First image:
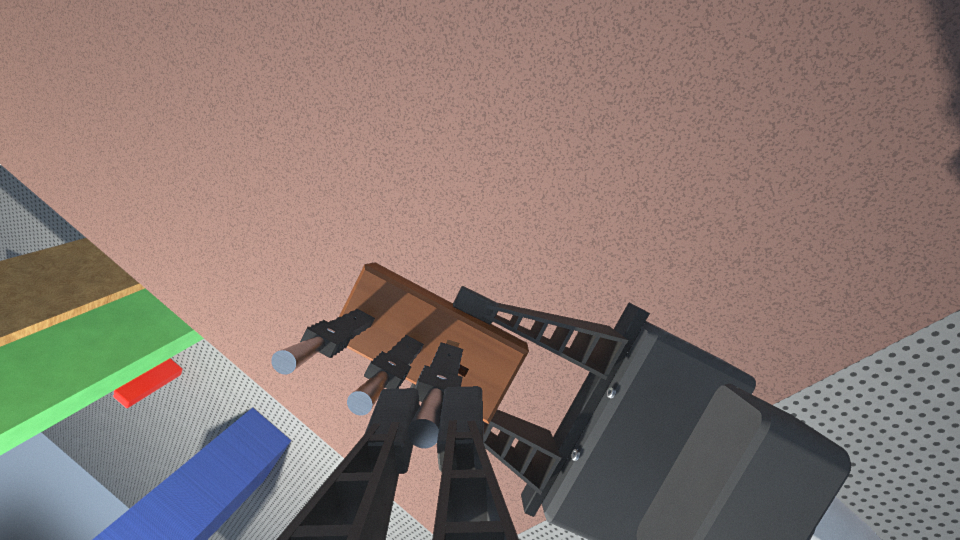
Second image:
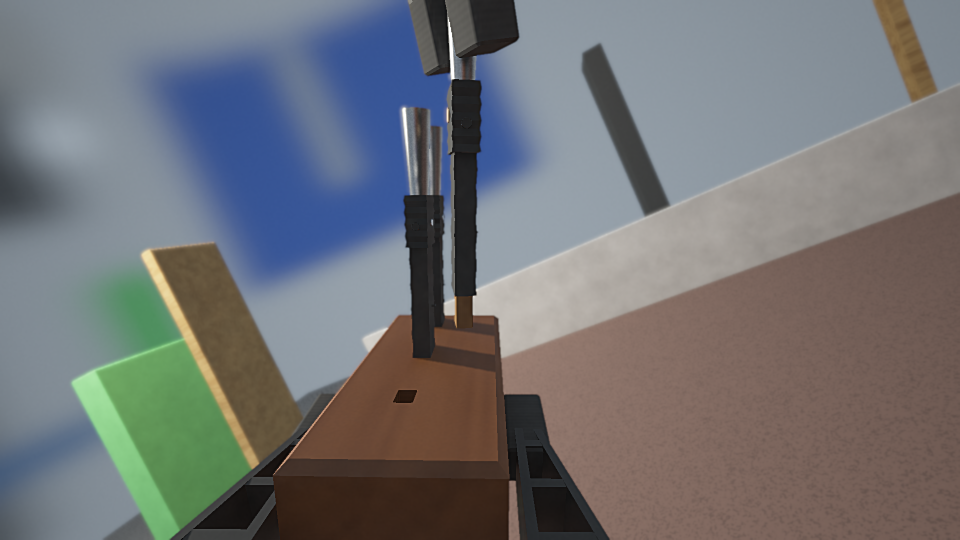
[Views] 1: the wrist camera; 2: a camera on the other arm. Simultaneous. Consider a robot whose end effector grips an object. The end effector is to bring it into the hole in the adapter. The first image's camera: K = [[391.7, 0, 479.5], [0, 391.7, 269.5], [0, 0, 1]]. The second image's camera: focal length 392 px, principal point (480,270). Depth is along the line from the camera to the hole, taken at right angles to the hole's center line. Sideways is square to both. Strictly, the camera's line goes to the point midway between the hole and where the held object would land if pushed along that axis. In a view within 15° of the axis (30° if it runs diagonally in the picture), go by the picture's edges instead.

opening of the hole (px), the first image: (461,370)
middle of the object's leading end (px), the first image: (452,345)
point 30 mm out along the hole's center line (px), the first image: (452,398)
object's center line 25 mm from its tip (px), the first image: (445,366)
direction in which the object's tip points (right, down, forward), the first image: [0.02, -0.09, 1.00]
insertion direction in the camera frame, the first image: [0.07, -0.08, 0.99]
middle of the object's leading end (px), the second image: (463,324)
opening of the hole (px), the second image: (405,396)
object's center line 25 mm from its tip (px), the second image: (463,213)
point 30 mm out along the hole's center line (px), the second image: (399,256)
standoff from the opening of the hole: 13.0 mm
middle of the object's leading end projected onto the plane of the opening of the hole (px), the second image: (464,377)
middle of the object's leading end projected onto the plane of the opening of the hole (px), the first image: (456,337)
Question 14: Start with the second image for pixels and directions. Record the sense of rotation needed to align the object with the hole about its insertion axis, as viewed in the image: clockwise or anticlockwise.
clockwise
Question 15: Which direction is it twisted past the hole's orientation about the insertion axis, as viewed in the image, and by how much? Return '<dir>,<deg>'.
counterclockwise,10
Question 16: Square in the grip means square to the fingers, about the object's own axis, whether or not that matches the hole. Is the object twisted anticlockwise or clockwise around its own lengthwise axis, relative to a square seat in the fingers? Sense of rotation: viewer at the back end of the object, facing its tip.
clockwise
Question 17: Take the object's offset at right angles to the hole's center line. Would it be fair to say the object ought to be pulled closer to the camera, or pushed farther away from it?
pulled
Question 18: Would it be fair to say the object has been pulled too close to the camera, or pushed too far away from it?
pushed
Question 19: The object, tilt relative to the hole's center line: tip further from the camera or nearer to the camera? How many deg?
3° further
